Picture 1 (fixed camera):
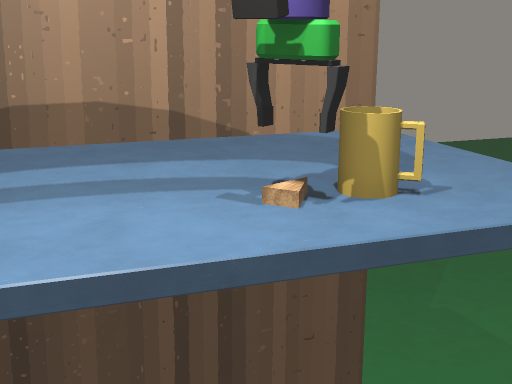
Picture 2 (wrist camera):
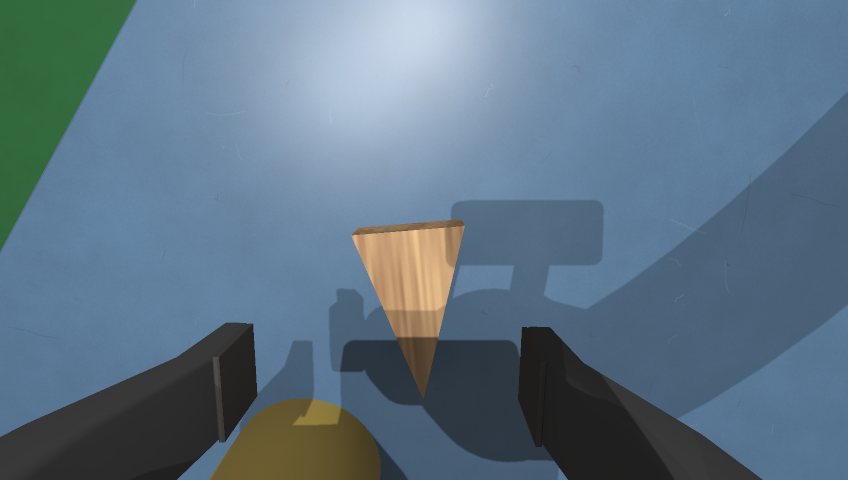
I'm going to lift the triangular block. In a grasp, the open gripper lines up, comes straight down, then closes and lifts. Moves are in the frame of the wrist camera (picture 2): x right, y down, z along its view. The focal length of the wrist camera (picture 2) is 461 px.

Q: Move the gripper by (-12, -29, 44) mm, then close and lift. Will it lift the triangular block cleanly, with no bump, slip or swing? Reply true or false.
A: false

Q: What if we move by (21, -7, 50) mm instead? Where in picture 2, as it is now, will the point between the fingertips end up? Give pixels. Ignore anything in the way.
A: (452, 310)

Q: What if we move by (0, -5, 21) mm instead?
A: (392, 328)
